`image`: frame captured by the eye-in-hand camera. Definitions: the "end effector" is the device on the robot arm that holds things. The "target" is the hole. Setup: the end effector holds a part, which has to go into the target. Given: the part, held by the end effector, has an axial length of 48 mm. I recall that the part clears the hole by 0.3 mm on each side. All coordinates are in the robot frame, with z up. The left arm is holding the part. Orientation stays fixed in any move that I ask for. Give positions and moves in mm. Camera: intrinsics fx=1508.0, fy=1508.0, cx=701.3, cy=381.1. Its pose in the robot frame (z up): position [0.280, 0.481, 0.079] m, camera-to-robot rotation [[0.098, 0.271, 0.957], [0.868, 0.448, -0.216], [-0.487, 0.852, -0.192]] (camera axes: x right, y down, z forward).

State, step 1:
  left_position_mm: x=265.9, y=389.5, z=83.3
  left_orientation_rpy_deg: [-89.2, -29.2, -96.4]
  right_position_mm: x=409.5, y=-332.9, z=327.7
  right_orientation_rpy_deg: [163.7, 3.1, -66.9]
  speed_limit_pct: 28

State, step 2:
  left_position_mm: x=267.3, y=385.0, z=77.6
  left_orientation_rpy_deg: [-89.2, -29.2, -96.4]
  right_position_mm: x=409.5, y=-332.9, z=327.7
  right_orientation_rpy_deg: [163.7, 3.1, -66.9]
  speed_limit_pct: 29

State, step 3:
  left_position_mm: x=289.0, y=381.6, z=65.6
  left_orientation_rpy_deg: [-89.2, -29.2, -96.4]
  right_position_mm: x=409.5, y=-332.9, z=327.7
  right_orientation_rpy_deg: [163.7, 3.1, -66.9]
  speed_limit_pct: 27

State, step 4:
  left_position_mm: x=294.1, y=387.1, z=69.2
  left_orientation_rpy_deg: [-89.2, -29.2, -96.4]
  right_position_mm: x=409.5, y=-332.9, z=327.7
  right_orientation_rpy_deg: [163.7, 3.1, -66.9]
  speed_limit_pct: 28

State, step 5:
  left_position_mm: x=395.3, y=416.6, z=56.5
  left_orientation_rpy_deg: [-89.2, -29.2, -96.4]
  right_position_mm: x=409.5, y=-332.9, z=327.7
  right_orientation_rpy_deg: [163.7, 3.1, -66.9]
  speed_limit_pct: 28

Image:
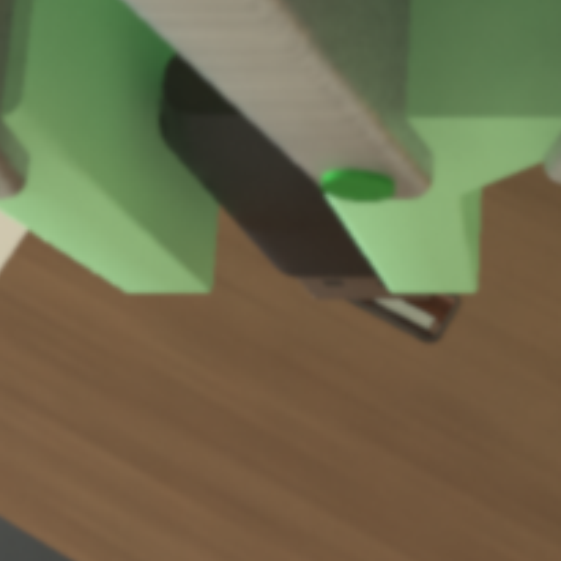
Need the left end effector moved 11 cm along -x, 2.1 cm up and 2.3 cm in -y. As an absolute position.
x=285.3, y=393.6, z=77.5
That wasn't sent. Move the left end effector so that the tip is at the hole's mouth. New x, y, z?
x=408.8, y=413.7, z=54.8
